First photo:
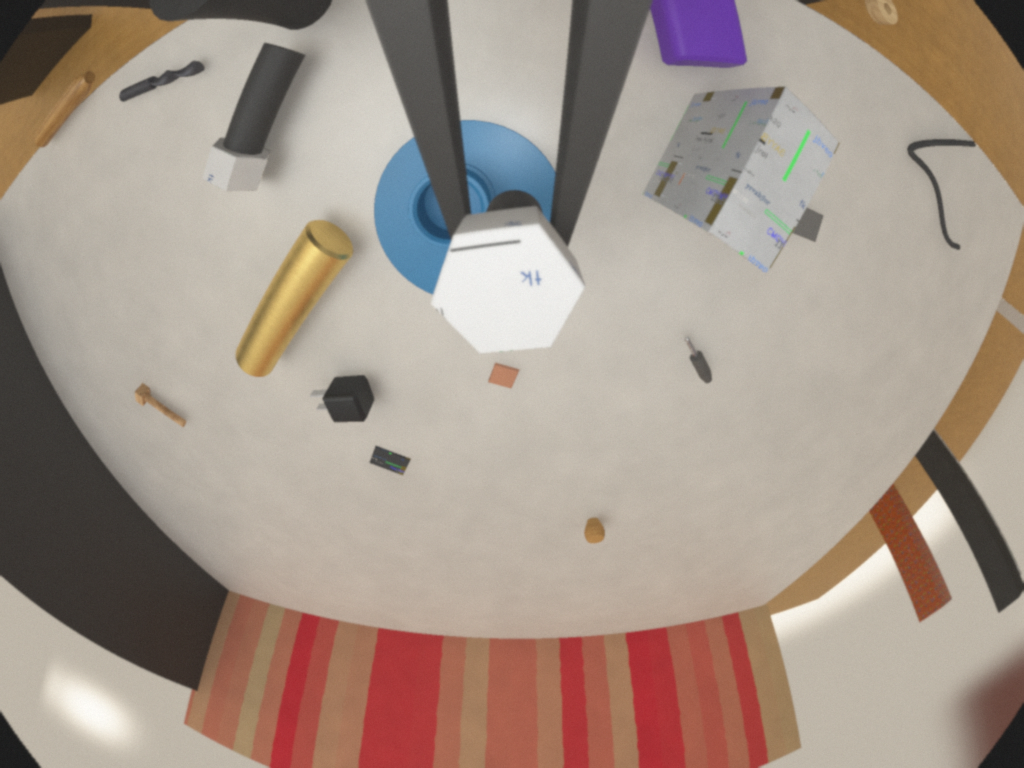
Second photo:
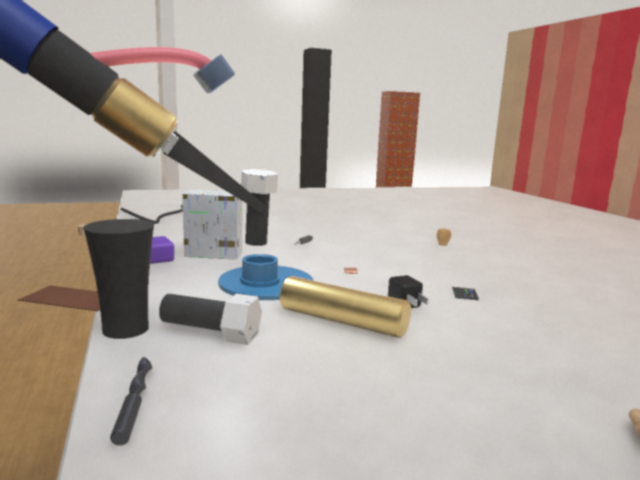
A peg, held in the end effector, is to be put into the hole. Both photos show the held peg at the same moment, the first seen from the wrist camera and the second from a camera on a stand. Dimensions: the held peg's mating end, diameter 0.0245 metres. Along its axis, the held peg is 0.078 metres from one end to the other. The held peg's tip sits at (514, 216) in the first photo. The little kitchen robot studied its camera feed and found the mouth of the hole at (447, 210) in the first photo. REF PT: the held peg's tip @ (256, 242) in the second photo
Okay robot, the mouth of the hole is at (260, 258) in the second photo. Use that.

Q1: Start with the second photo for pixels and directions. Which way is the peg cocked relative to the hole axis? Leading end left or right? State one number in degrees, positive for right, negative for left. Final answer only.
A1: -2

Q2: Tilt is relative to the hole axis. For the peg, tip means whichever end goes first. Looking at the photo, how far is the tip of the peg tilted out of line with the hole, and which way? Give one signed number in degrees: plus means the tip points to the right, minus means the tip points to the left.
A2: -2°

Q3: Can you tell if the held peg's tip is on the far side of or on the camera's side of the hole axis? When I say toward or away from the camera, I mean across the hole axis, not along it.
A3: far side

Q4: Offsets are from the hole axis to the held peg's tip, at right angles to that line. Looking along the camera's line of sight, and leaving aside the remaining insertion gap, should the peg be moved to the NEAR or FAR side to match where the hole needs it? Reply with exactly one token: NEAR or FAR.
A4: NEAR

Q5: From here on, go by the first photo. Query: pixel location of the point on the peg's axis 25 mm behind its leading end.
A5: (512, 233)

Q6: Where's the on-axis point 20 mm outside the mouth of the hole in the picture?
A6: (440, 219)

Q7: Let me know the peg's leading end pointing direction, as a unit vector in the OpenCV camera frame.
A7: [0.04, -0.64, 0.76]

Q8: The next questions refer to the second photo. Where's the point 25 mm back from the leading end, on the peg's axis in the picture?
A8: (257, 220)

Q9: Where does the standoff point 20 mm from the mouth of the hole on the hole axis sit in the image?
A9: (260, 240)

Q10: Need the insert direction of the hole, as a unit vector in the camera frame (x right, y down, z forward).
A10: [-0.04, 0.97, 0.25]

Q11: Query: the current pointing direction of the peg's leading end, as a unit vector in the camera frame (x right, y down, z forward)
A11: [-0.08, 0.96, 0.26]

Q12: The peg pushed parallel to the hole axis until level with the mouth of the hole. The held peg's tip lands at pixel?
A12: (256, 250)

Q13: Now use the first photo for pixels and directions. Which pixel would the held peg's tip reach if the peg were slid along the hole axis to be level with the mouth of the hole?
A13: (514, 212)

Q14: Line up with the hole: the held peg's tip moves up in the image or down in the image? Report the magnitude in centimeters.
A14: 0.20 cm up

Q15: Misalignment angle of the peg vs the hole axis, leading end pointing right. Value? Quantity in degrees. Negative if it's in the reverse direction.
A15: 2

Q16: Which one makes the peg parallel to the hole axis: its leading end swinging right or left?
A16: left
